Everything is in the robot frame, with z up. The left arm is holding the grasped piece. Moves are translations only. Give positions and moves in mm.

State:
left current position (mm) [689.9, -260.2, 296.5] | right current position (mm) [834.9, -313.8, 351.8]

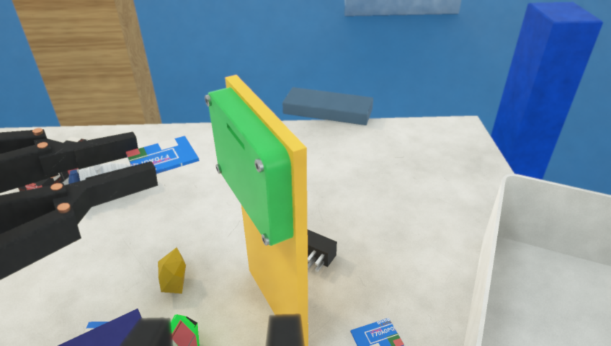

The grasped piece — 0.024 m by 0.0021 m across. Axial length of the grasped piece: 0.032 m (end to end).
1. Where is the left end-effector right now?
[689.9, -260.2, 296.5]
